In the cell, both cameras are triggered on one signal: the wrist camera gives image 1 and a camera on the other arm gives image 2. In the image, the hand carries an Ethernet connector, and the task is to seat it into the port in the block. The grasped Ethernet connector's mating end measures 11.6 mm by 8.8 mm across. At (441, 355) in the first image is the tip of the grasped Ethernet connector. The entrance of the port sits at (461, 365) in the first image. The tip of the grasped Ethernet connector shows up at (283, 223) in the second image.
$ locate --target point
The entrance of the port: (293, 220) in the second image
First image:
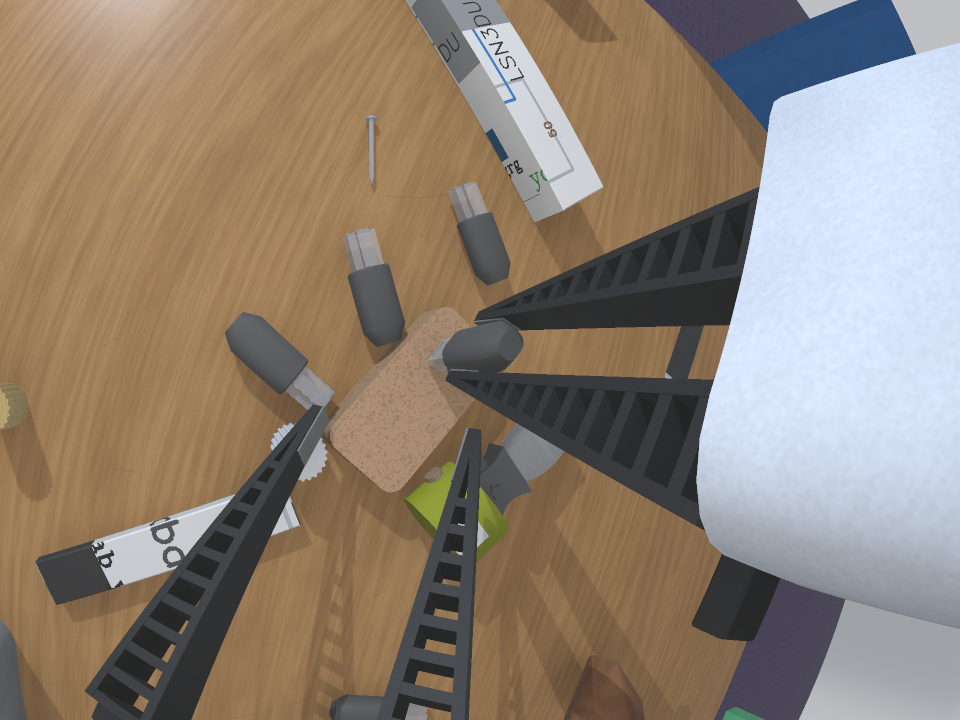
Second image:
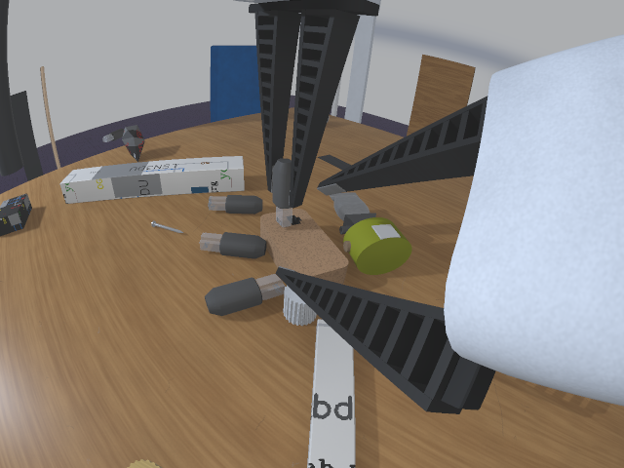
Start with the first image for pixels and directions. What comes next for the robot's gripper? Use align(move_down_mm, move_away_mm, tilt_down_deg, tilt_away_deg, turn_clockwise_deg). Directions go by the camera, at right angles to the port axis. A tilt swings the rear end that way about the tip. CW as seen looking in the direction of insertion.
align(4.0, 9.2, 3, -3, 1)
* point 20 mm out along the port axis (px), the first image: (486, 365)
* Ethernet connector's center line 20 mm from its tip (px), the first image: (468, 351)
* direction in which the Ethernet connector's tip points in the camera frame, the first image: [-0.55, 0.08, 0.83]
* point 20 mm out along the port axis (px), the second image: (295, 195)
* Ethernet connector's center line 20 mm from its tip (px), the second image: (283, 196)
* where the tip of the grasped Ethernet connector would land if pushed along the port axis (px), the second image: (283, 225)
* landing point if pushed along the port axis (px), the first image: (439, 355)
